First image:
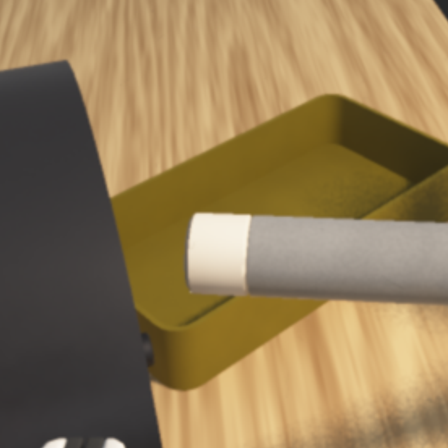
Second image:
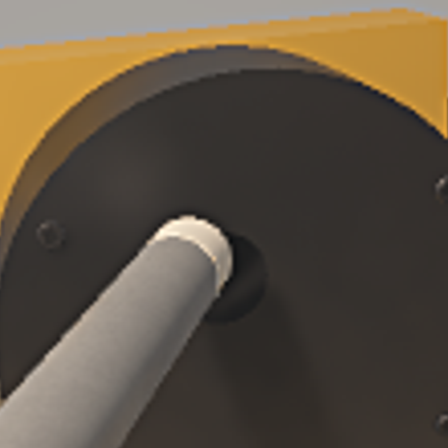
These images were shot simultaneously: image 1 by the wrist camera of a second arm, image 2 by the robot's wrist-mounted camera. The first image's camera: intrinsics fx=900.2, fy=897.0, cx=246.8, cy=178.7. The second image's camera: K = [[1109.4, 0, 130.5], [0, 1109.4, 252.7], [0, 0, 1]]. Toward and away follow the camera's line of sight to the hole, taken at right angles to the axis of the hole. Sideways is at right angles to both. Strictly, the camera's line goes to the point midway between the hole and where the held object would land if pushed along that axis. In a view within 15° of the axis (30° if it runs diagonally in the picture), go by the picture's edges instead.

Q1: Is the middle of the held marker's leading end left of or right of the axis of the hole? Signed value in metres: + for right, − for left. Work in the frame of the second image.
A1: -0.0030

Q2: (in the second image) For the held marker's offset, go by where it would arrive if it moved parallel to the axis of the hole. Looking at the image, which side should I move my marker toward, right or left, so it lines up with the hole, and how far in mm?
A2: Right, 3.0 mm

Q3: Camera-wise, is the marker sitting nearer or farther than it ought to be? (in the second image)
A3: nearer

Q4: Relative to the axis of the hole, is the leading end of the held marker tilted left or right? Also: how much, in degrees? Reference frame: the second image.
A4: 22° right

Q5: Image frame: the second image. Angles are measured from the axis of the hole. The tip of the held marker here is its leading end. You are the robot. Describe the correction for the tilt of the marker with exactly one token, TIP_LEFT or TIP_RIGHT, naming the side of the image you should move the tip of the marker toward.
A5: TIP_LEFT
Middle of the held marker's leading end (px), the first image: (191,253)
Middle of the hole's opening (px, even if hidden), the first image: (113,287)
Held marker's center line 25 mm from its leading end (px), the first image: (301,258)
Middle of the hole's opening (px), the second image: (220,278)
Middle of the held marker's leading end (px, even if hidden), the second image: (192,256)
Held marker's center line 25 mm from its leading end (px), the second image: (161,296)
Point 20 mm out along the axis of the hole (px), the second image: (237,307)
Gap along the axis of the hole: 0.0175 m
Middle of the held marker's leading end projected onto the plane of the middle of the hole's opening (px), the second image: (179,233)
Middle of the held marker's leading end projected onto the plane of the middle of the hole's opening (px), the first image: (114,269)

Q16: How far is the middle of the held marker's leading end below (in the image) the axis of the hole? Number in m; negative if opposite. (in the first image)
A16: -0.0038

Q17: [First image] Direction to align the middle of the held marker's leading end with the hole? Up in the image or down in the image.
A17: Down

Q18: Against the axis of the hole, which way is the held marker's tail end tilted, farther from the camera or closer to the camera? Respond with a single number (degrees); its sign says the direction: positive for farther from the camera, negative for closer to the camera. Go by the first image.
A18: -19

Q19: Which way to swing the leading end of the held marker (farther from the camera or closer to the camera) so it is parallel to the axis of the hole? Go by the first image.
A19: Closer
